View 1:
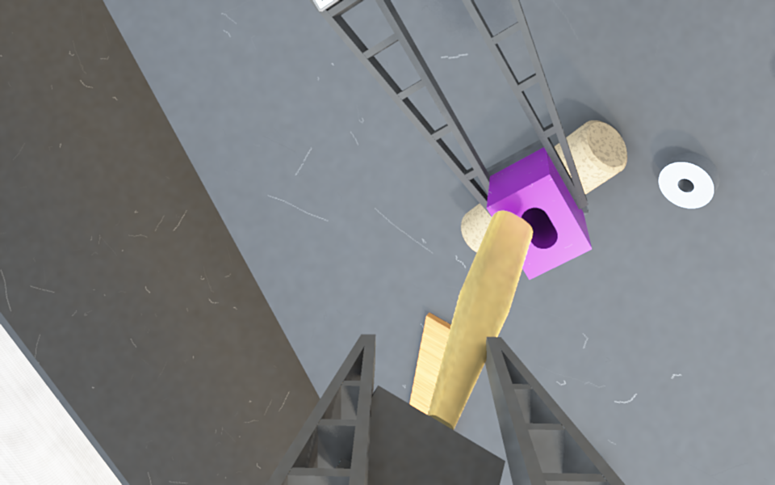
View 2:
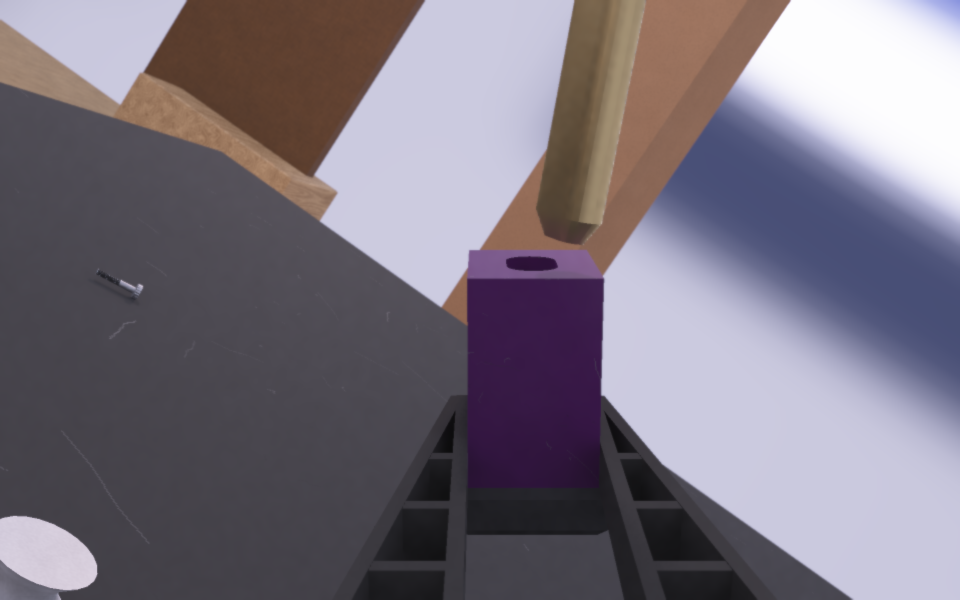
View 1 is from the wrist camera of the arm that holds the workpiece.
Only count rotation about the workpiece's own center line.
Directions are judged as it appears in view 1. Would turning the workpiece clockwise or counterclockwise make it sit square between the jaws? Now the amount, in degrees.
25° counterclockwise
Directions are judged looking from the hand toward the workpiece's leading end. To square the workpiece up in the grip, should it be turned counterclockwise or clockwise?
counterclockwise
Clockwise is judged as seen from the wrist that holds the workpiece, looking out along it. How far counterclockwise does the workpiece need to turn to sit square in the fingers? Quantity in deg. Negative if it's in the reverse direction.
25
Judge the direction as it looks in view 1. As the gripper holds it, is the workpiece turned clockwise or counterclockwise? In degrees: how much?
25° clockwise
